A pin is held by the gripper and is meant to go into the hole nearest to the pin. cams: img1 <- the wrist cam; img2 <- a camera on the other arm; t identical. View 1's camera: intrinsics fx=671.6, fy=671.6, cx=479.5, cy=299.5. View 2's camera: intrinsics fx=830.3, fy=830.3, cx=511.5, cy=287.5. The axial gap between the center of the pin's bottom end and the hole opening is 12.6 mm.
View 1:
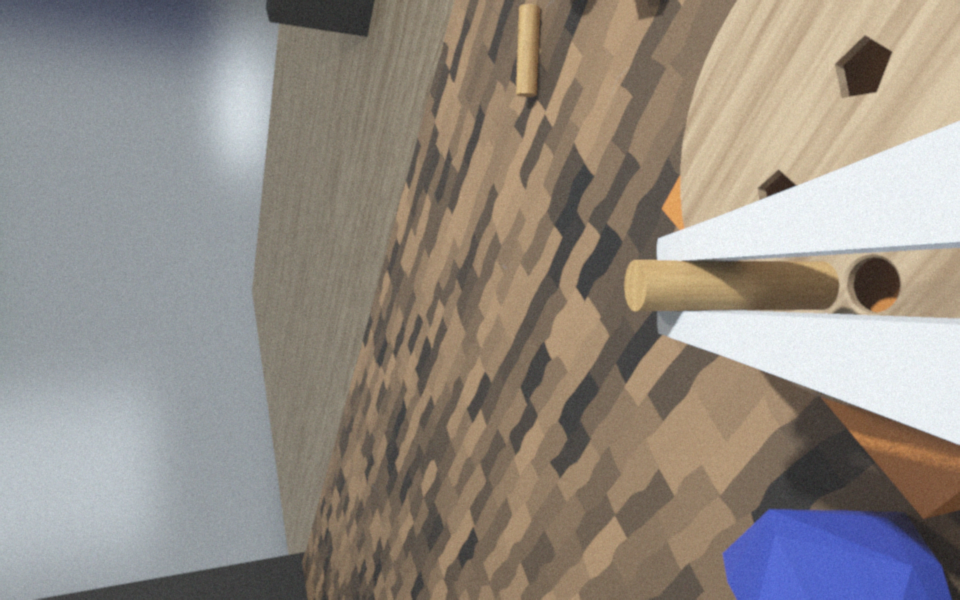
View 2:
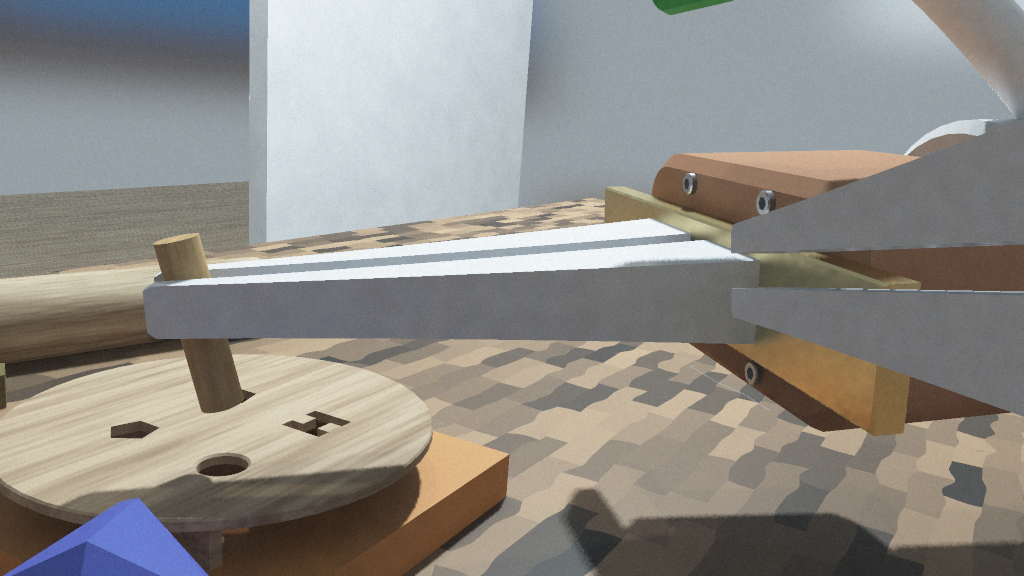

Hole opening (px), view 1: (870, 285)
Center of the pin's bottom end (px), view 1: (821, 285)
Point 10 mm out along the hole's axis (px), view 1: (831, 285)
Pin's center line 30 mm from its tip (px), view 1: (654, 285)
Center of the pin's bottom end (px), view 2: (222, 404)
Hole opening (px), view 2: (222, 464)
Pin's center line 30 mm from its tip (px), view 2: (181, 255)
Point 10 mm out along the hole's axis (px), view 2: (222, 416)
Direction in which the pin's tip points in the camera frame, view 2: [0.17, 0.95, 0.26]
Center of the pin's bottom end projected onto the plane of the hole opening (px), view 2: (223, 464)
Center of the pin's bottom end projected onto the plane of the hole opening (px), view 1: (871, 285)
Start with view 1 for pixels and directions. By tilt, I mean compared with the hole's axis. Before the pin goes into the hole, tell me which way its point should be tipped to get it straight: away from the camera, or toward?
Away
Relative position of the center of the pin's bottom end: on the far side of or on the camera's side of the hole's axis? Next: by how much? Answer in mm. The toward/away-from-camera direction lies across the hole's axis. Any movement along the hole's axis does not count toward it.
Camera's side, 0.1 mm
